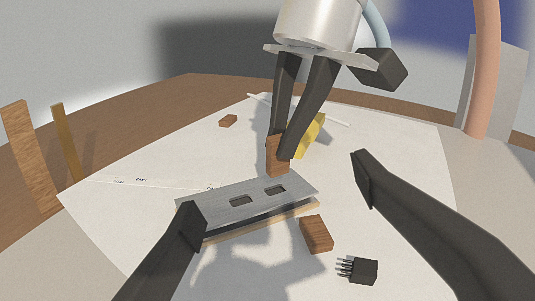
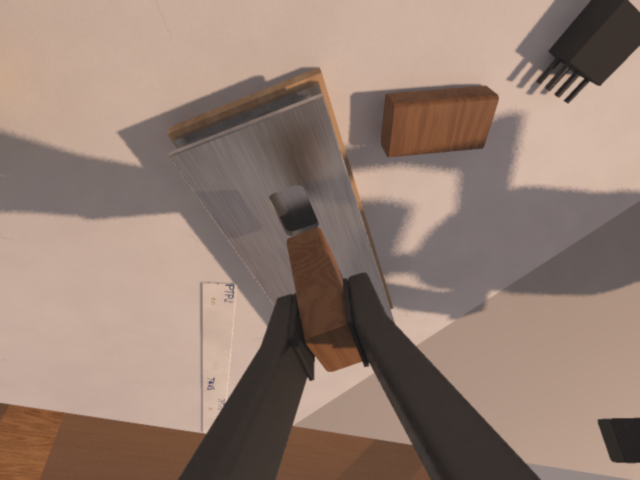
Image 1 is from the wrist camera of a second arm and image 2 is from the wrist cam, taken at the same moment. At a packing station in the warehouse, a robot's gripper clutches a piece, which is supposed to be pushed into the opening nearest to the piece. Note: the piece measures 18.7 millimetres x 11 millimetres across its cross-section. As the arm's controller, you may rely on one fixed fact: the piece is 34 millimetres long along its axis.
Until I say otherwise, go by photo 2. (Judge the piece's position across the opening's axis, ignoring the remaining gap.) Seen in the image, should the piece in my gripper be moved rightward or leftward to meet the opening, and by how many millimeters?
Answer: Leftward, 3.8 mm
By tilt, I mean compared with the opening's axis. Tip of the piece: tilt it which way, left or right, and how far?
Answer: 4° to the right
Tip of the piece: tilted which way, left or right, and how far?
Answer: 4° to the left
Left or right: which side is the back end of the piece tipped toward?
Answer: Right
